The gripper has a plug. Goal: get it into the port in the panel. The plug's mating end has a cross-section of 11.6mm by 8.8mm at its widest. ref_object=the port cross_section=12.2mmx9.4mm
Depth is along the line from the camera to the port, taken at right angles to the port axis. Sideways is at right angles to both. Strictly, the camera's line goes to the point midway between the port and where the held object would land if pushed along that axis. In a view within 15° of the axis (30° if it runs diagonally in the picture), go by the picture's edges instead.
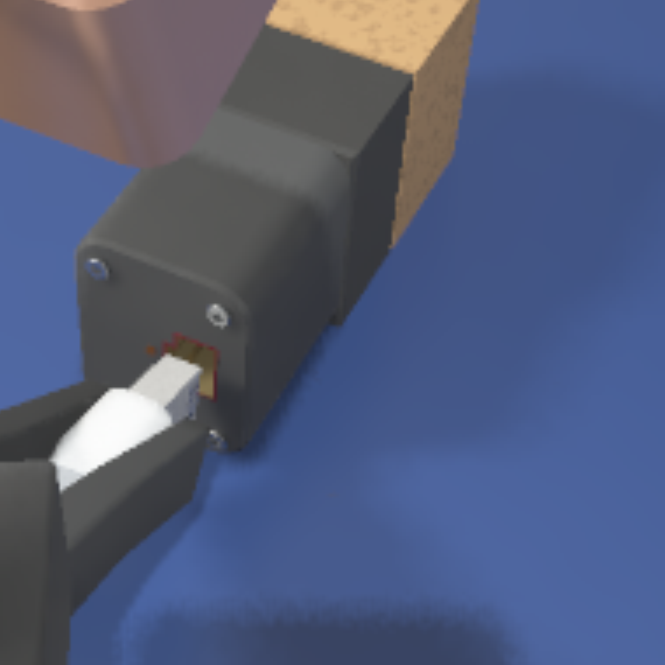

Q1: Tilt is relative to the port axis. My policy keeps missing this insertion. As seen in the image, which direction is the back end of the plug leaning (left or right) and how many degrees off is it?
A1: Left, 5 degrees
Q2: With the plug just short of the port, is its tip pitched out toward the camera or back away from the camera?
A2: Back away from the camera
